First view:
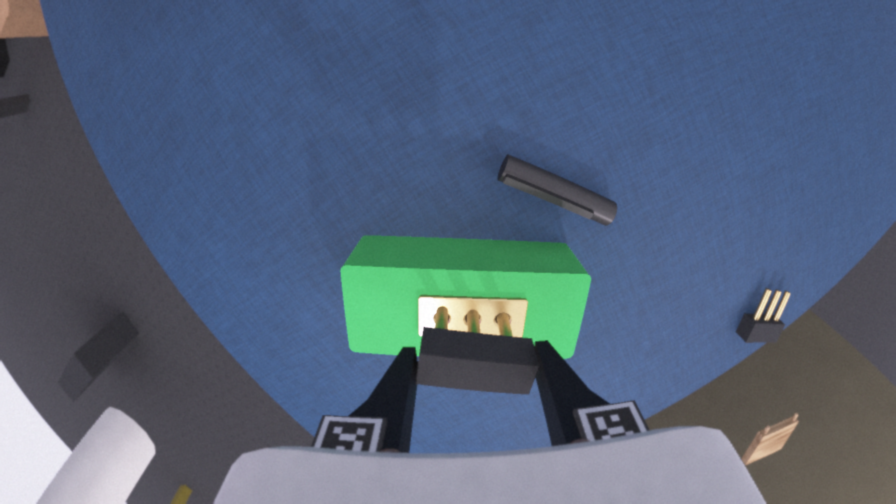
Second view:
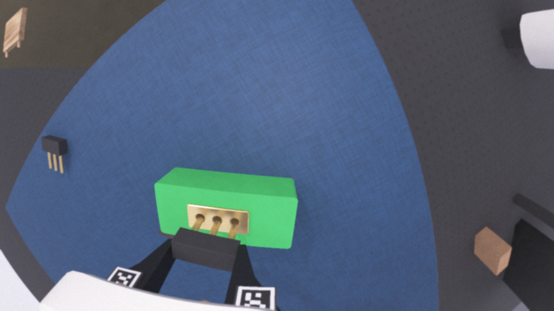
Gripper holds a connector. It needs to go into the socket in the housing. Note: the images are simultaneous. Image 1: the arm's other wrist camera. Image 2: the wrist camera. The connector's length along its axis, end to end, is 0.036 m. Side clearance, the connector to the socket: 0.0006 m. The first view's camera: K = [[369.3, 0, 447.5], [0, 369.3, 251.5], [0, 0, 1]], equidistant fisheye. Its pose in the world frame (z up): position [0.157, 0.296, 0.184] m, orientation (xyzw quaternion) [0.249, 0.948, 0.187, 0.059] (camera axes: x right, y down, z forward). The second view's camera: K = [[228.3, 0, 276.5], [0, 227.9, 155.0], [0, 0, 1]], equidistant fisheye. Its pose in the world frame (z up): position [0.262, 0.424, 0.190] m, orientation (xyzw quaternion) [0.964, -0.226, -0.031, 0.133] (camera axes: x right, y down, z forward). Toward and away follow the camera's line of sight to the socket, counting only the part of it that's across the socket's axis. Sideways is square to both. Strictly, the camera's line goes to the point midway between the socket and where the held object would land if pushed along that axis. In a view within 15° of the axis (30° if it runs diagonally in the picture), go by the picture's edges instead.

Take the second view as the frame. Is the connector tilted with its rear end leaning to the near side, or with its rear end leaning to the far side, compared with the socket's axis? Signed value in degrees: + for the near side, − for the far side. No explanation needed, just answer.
0

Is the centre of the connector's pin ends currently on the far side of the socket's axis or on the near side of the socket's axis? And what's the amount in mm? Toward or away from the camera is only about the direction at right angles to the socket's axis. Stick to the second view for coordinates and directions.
Far side, 2 mm

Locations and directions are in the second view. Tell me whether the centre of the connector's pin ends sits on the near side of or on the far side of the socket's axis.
Far side

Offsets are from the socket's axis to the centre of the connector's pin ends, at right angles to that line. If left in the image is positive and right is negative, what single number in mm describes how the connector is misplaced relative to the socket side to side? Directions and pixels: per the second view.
-1 mm

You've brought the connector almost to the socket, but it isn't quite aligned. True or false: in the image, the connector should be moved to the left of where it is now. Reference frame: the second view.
True

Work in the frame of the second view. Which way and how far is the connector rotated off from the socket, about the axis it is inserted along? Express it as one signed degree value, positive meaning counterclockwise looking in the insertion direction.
-6°

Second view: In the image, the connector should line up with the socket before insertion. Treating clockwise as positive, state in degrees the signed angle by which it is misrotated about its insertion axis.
+6°

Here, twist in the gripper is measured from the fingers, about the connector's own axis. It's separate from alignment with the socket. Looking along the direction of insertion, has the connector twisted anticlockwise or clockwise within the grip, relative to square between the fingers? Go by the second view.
clockwise

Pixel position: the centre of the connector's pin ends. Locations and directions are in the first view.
(472, 314)

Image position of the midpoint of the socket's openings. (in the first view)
(472, 319)

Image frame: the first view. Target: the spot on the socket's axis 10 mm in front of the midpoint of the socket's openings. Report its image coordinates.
(473, 334)

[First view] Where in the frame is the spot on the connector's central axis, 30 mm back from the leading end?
(476, 364)

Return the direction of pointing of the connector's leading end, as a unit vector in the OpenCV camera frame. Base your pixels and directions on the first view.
[0.02, -0.38, 0.92]

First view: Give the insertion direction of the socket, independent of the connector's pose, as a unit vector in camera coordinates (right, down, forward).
[0.02, -0.38, 0.92]

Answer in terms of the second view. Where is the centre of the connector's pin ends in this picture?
(217, 223)

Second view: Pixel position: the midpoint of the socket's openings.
(217, 220)

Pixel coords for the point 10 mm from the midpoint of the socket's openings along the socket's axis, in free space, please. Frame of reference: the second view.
(213, 228)

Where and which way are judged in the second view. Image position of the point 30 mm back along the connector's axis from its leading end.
(205, 251)

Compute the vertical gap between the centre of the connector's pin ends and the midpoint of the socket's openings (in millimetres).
0 mm

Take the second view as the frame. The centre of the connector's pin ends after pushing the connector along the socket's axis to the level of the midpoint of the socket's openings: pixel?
(217, 223)

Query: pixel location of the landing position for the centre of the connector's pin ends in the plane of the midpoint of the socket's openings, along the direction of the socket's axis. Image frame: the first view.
(472, 314)
